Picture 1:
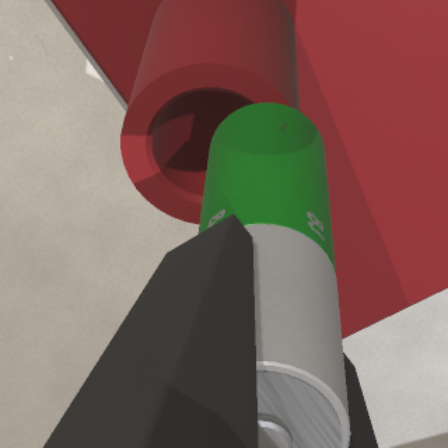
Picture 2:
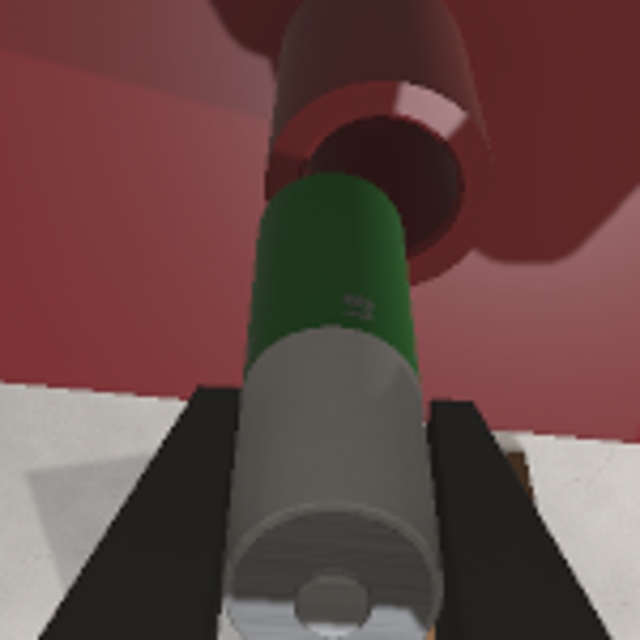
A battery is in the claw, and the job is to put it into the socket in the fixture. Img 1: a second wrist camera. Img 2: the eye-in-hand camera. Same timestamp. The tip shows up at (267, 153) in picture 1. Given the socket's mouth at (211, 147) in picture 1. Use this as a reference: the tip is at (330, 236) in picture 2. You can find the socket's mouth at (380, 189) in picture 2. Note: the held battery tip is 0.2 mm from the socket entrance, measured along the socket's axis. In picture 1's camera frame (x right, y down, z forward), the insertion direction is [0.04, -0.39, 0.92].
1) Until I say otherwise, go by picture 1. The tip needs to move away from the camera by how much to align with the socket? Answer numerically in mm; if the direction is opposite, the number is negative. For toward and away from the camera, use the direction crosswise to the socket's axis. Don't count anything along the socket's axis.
-0.3
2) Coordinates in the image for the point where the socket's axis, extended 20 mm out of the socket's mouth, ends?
(201, 232)
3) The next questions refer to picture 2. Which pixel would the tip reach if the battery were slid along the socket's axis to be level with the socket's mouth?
(330, 235)
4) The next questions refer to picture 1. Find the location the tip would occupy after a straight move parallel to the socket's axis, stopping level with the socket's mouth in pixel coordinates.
(267, 153)
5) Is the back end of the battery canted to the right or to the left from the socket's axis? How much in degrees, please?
0 degrees
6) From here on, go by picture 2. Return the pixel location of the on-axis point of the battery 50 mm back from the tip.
(332, 595)
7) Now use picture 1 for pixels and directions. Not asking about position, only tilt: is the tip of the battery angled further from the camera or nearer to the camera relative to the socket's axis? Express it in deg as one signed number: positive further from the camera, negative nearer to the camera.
0
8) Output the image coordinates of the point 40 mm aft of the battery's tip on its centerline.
(262, 358)
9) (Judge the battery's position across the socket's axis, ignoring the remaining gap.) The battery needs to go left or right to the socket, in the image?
Left
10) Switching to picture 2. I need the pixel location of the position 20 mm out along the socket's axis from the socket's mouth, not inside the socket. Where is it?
(386, 292)
